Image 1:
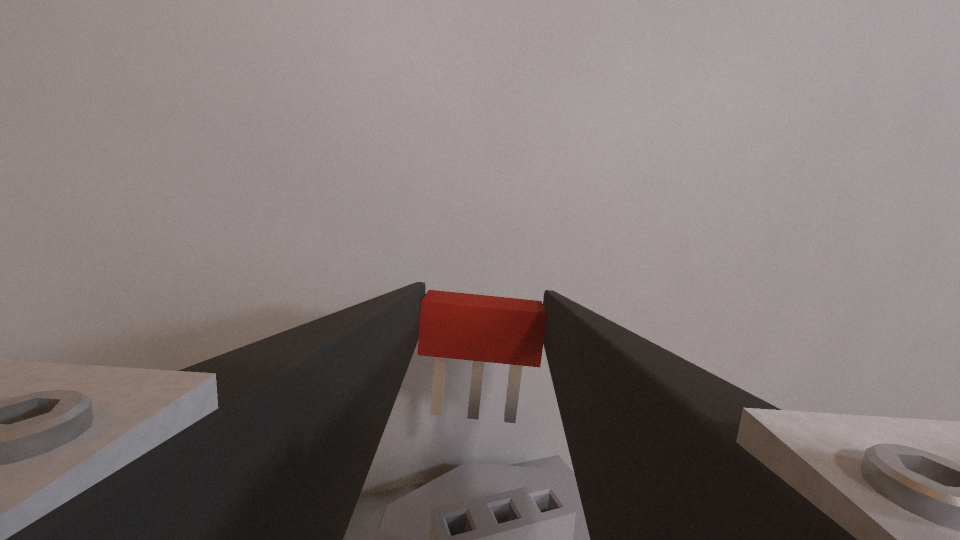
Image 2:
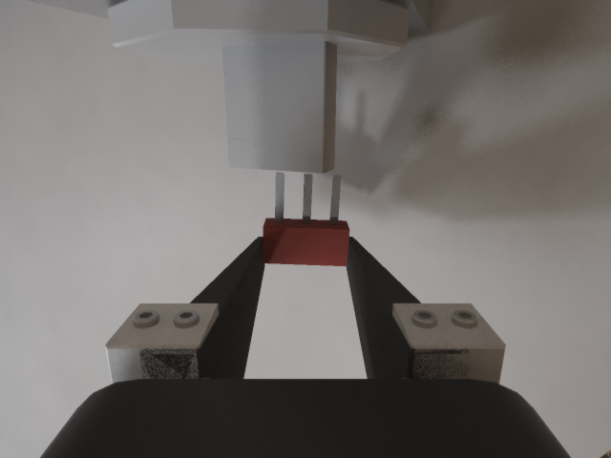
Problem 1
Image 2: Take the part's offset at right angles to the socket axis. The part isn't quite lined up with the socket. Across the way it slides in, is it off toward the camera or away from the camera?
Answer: away

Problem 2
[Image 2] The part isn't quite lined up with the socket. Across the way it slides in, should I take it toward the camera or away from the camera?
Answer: toward

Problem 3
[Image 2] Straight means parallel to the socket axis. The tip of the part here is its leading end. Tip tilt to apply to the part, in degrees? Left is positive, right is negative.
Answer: +2°

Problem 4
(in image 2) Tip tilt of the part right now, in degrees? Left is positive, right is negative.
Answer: -2°

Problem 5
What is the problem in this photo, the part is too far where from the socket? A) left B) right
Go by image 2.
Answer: B

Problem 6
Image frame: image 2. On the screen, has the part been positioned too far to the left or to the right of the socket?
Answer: It has been positioned too far to the right.
